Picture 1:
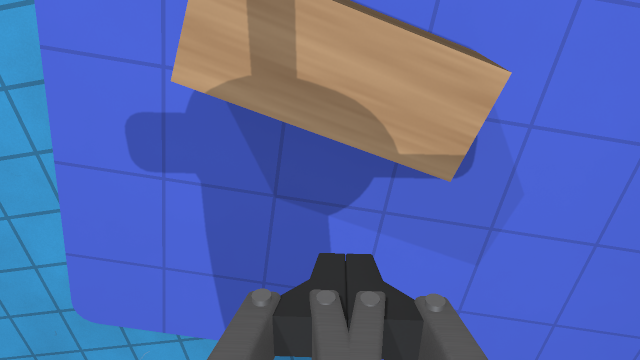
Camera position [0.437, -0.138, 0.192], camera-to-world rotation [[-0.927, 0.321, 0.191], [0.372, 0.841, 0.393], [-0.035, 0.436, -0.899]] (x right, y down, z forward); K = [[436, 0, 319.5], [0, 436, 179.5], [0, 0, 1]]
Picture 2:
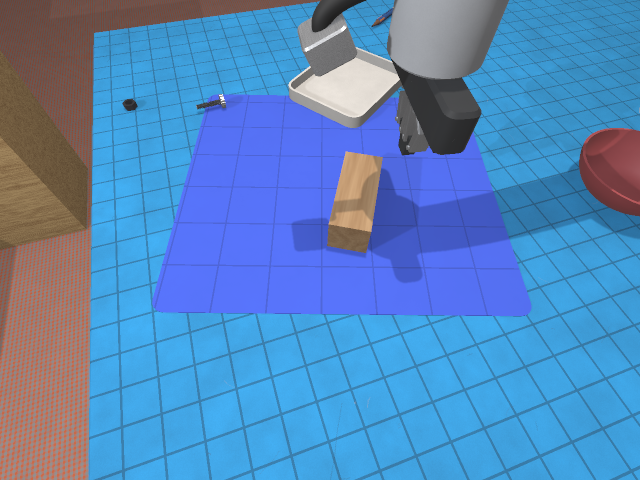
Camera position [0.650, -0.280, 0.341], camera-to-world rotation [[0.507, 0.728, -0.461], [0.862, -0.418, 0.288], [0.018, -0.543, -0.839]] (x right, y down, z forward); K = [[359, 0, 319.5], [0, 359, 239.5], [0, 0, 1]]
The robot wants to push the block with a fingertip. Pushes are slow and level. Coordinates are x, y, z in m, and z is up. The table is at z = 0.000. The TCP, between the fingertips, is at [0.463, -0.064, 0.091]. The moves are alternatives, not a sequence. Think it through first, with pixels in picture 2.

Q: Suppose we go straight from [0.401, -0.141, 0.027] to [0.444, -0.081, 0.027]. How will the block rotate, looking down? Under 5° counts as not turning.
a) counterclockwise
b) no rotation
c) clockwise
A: Center of mass: [355, 200]
Path: [309, 181] to [372, 186]
Looking along the push, its line passes 0.019 m left of the center of mass.
Pushing on the left turns it clockwise.
Answer: c

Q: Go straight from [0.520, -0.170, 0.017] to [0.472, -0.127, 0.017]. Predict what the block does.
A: Center of mass: [355, 200]
Path: [342, 274] to [351, 224]
Looking along the push, its line passes 0.001 m right of the center of mass.
That leaves almost no lever to turn it.
Answer: It slides along with almost no turn.
